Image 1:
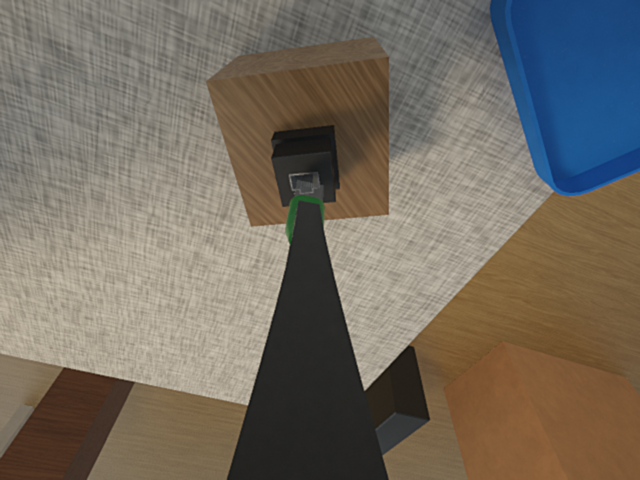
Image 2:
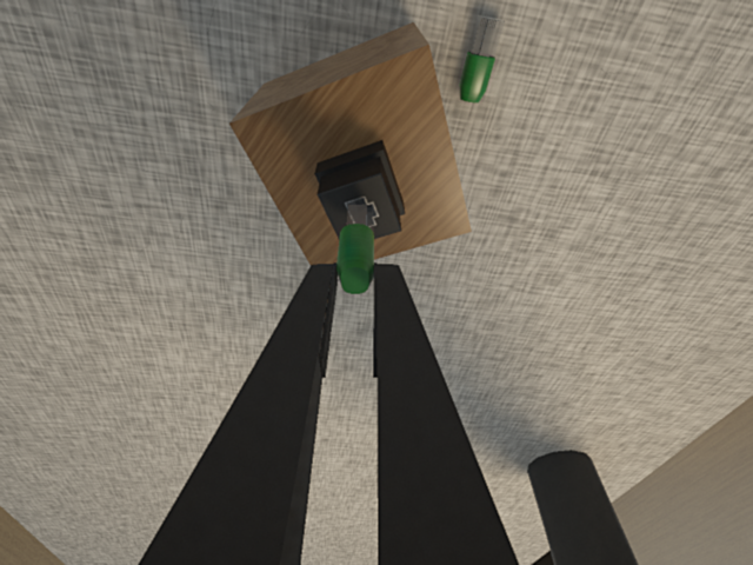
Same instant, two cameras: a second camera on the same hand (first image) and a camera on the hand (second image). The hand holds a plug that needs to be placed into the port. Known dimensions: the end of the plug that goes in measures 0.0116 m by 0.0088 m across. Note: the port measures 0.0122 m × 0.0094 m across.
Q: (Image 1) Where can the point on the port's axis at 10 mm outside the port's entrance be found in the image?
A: [303, 192]
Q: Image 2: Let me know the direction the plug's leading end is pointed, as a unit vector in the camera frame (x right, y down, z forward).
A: [-0.01, -0.64, 0.77]
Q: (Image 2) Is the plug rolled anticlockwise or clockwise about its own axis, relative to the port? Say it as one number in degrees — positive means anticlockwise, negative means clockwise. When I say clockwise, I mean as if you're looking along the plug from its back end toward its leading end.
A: -19
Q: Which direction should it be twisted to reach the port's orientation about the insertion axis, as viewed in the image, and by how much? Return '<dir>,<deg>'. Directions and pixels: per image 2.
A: counterclockwise,19
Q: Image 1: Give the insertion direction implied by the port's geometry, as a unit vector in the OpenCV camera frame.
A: [0.03, -0.62, 0.79]
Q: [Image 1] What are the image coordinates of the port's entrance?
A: [304, 181]
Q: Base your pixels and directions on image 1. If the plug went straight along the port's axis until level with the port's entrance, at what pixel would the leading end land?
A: [310, 181]
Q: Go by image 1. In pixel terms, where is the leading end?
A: [309, 189]
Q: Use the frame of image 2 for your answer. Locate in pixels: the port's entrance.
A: [360, 214]
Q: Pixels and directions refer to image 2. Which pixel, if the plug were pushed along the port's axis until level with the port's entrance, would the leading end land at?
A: [358, 208]
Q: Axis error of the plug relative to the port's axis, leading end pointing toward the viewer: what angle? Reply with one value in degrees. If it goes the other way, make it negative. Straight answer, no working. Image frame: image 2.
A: 0
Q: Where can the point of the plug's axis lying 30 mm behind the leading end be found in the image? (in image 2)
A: [355, 267]
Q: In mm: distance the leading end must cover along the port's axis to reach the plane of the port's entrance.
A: 7.3 mm
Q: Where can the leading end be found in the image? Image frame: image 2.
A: [358, 218]
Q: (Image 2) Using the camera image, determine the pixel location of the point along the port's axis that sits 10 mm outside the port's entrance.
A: [360, 227]
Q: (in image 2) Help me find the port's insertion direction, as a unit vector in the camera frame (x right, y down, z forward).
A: [-0.01, -0.64, 0.77]
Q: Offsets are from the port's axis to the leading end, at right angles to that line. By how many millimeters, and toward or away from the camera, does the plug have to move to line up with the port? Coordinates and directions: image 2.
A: 2.3 mm away from the camera.
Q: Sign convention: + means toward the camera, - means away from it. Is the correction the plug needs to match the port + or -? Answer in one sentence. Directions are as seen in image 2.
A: The correction is -.
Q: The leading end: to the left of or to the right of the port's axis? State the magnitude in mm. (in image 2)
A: Left, 0.9 mm
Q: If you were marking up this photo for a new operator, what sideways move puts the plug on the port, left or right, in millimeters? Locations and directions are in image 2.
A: Right, 0.9 mm
